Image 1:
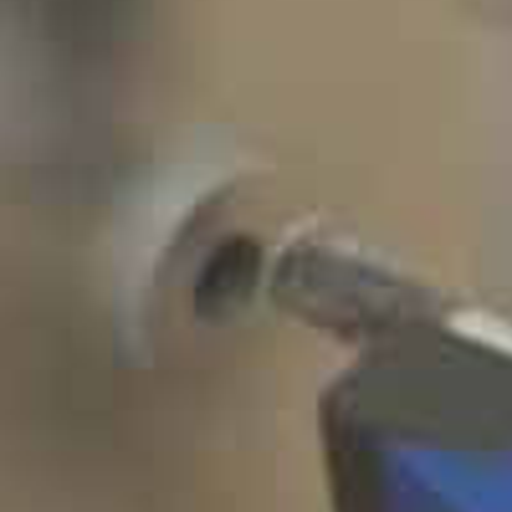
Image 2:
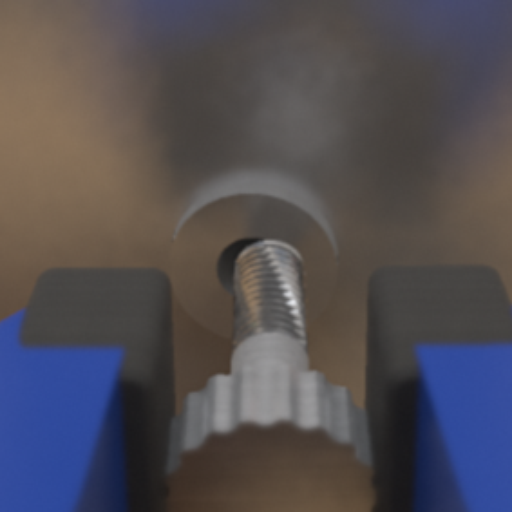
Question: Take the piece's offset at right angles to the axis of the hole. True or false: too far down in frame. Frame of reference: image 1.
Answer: False
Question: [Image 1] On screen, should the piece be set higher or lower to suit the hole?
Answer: lower
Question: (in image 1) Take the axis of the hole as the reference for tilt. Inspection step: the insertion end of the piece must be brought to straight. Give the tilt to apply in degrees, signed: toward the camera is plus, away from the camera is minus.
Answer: -7°
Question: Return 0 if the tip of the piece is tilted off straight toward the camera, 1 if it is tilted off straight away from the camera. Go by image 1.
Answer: 0
